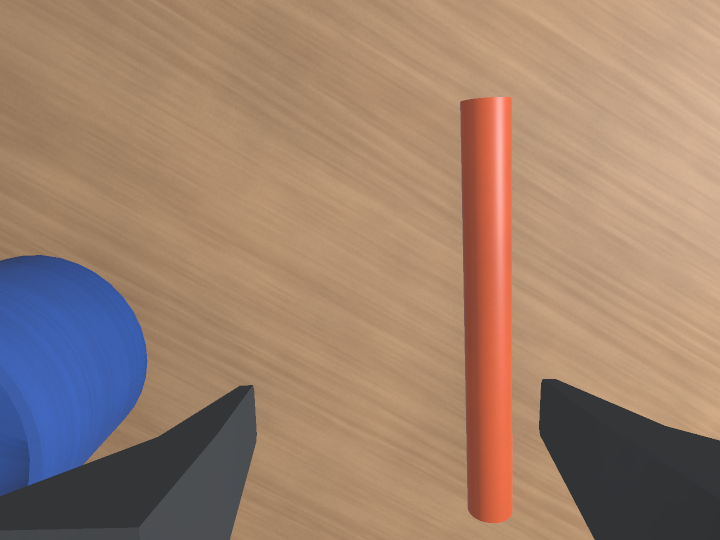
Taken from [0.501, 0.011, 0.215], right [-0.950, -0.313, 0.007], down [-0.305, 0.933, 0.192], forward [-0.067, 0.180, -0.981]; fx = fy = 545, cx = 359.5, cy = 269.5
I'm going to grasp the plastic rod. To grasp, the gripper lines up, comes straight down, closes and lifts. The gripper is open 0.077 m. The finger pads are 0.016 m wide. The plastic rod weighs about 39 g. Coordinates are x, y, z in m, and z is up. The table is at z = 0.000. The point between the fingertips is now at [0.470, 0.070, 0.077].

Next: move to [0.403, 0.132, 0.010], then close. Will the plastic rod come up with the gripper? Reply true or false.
true

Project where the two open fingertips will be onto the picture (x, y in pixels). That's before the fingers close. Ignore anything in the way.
[395, 517] and [578, 513]
